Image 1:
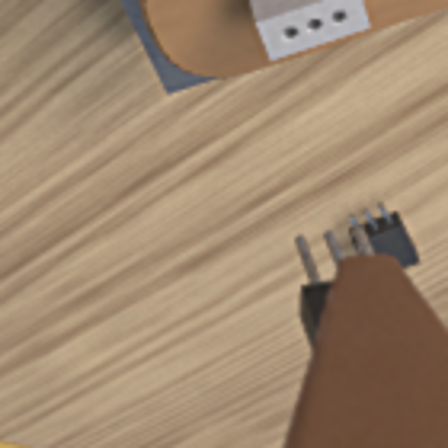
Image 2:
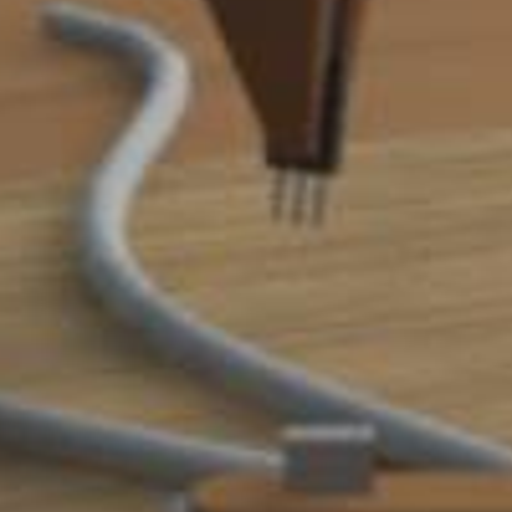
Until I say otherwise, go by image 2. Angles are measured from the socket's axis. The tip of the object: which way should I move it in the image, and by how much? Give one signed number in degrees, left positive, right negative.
-4.8°
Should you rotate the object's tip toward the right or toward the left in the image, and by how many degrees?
Toward the right, 4.8°
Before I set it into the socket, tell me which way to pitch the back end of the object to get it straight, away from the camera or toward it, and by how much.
Toward the camera by 4.9°
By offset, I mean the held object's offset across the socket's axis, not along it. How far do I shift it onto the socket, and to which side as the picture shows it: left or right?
4.1 mm to the right
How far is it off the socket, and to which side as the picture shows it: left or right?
4.1 mm to the left
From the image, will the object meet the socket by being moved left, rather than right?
No
